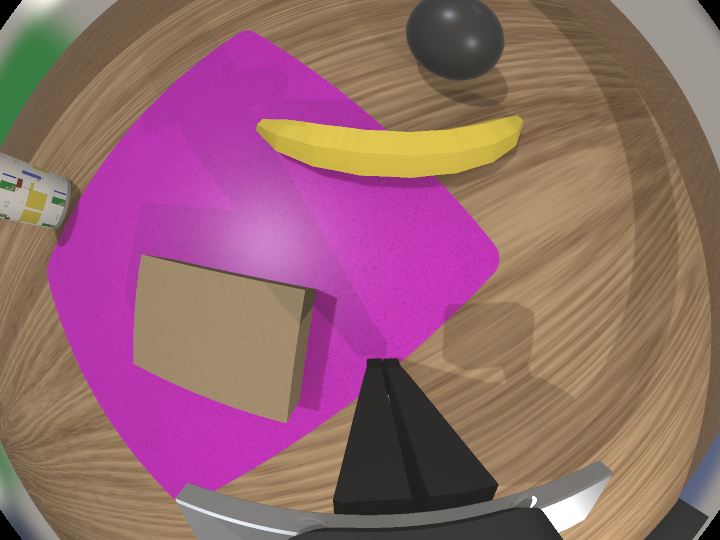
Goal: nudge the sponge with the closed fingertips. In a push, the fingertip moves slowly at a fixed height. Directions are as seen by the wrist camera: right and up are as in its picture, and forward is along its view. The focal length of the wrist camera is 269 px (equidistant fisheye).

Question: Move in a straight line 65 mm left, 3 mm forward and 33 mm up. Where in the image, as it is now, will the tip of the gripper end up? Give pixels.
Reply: (253, 297)

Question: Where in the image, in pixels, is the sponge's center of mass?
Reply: (213, 331)

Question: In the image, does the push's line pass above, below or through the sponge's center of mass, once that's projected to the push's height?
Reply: Above it

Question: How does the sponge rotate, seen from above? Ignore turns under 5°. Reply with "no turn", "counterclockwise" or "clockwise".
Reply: counterclockwise

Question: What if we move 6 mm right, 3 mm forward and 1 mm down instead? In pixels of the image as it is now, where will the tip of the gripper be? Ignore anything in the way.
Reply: (393, 365)

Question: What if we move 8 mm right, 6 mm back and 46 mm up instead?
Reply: (402, 271)
